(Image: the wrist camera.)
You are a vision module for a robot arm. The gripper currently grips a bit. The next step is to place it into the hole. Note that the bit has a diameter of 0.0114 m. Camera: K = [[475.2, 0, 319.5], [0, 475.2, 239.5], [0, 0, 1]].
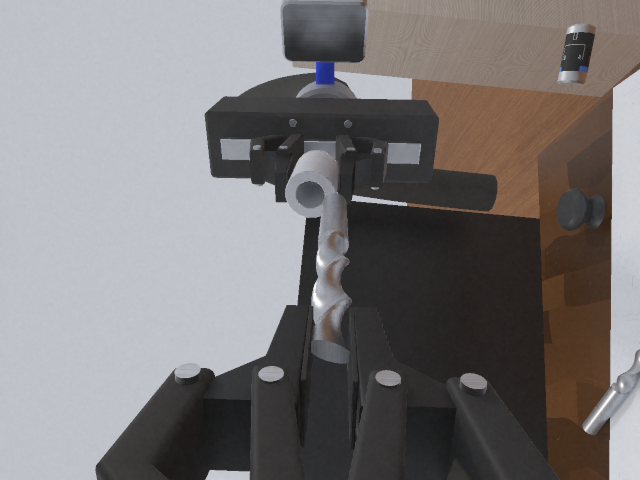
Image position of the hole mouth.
(310,195)
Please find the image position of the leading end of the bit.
(334,203)
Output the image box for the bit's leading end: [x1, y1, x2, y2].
[324, 194, 343, 212]
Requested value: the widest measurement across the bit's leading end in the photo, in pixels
19 px
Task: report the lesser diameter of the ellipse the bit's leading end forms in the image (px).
18 px
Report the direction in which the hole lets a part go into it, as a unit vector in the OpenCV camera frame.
[0.11, -0.47, 0.88]
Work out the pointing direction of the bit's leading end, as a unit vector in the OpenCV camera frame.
[0.04, -0.34, 0.94]
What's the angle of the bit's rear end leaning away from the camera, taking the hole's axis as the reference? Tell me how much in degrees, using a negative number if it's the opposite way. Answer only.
-9
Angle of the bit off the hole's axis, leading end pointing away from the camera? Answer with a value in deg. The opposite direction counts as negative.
9
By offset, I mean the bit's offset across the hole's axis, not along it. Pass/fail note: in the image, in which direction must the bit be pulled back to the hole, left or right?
Left
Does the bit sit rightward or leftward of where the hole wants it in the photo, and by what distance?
Rightward, 13 mm
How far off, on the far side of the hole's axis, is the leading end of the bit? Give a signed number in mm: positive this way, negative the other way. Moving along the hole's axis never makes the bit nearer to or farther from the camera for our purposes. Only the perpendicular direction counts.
-4
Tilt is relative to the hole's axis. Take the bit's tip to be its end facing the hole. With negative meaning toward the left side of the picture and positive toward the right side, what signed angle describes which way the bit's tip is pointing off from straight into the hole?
-2°
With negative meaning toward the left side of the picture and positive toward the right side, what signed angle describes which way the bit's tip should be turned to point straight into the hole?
+2°
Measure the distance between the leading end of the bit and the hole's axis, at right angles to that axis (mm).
13 mm
